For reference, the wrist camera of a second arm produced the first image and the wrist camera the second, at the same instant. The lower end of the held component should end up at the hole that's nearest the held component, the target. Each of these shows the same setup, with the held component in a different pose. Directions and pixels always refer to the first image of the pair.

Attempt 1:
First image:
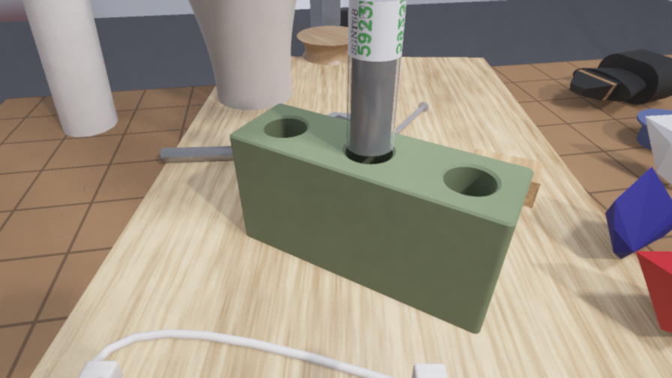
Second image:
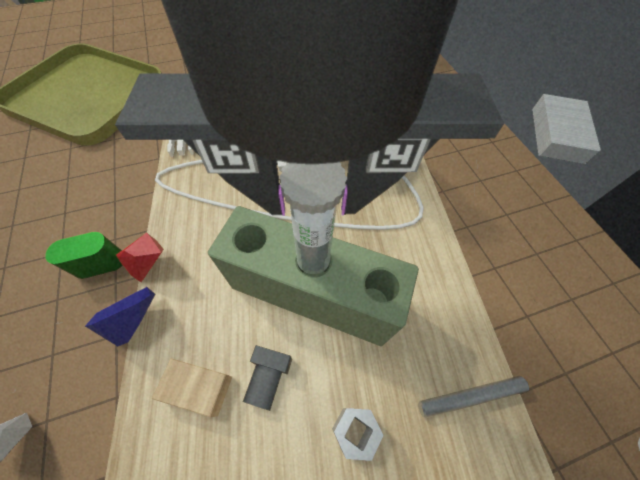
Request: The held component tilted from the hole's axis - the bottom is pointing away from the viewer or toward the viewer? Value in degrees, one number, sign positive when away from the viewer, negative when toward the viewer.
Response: -3.0
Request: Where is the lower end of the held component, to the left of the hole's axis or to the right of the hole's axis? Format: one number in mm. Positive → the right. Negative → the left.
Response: 0.2
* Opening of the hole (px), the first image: (369, 149)
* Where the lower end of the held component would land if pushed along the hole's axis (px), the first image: (369, 149)

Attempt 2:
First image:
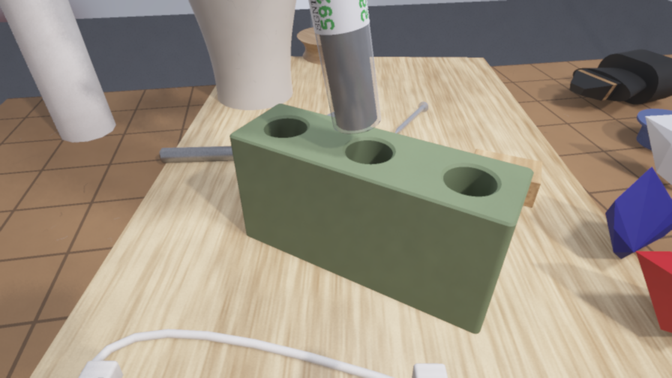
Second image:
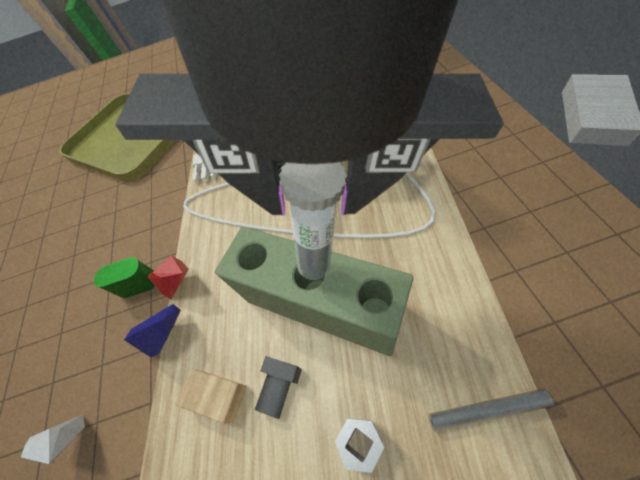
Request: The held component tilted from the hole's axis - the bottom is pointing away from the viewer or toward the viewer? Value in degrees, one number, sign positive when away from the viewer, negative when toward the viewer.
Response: -1.2
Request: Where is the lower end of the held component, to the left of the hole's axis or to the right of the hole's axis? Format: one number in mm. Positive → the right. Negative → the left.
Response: -5.7
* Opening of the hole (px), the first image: (369, 149)
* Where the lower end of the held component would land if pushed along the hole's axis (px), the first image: (356, 149)

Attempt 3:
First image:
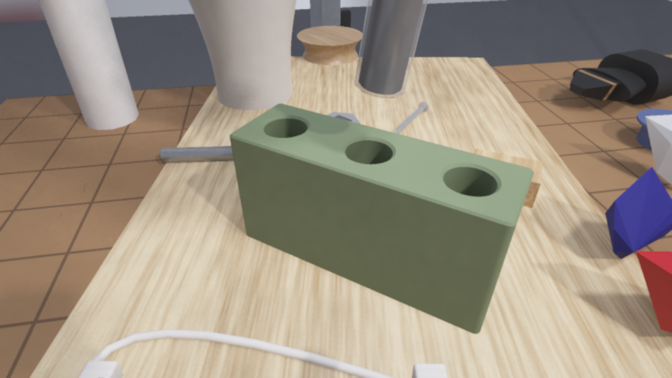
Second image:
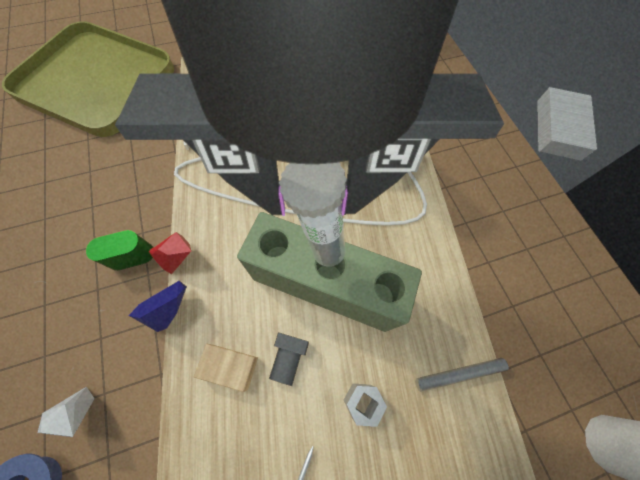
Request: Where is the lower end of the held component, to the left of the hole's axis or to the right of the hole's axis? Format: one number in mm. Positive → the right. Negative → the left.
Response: 2.8
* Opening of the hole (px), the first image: (369, 149)
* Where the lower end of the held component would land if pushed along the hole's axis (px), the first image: (375, 149)

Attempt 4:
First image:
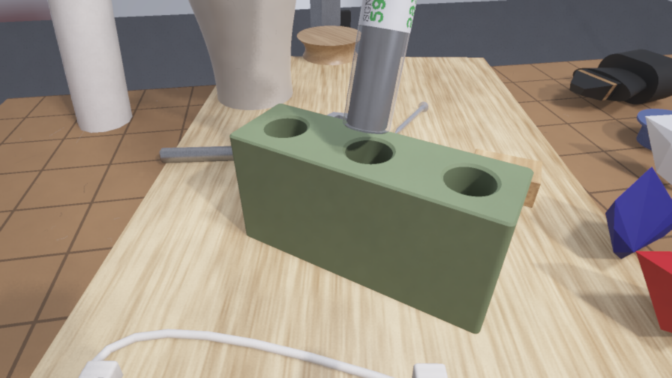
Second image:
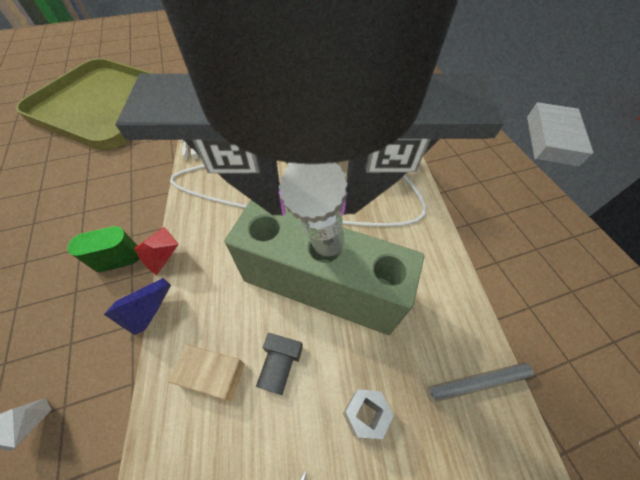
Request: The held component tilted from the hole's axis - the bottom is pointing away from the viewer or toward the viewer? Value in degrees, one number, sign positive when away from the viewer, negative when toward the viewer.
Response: -16.7
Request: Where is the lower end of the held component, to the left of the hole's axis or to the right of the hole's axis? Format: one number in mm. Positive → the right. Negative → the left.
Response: -1.8
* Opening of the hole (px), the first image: (369, 149)
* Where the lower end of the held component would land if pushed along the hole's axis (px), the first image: (365, 148)
